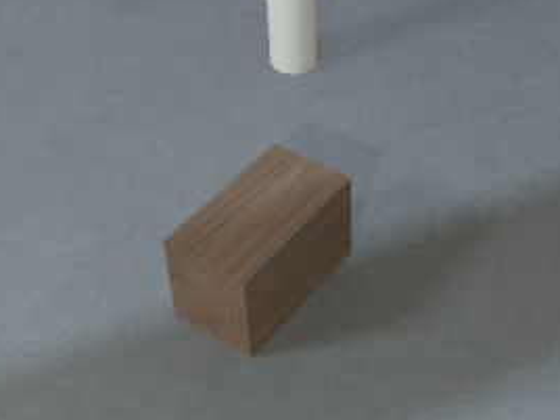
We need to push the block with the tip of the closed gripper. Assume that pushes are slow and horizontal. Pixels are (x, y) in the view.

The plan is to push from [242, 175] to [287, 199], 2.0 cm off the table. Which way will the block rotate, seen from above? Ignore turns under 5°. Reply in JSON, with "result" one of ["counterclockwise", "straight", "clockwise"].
{"result": "clockwise"}
